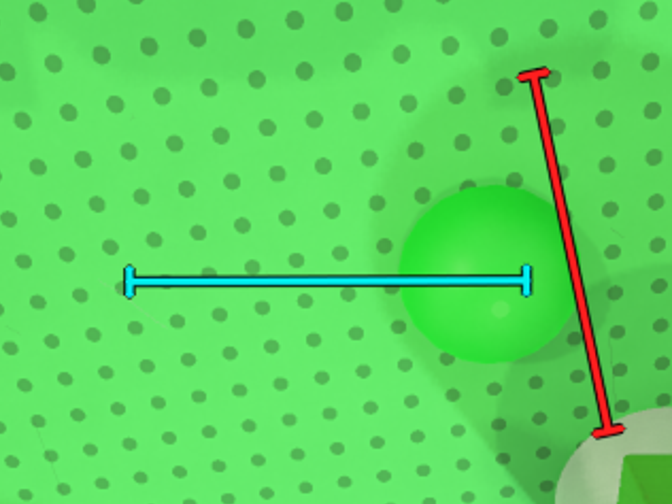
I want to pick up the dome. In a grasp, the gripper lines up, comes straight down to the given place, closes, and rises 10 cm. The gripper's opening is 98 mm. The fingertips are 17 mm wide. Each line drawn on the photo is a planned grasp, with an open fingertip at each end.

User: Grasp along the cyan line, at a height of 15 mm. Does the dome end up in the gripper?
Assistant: No
